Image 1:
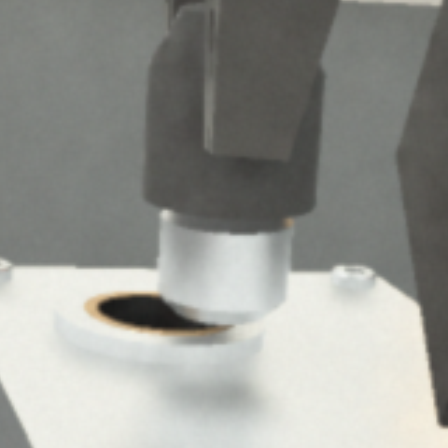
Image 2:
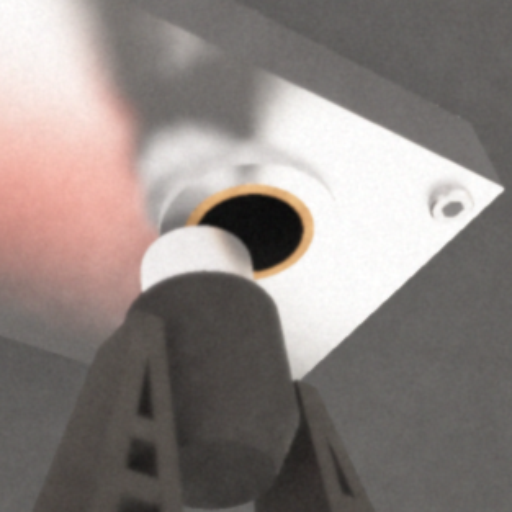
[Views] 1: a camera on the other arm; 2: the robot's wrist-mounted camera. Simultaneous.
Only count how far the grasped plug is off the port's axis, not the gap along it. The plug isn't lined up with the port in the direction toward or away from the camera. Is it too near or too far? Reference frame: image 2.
Too far
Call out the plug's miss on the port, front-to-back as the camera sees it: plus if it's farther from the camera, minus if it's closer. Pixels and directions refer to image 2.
+1 mm
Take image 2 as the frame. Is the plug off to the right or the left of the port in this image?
The left
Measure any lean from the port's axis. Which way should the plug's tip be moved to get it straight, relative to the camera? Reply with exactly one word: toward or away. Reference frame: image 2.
toward
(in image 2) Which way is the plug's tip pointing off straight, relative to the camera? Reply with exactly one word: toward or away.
away
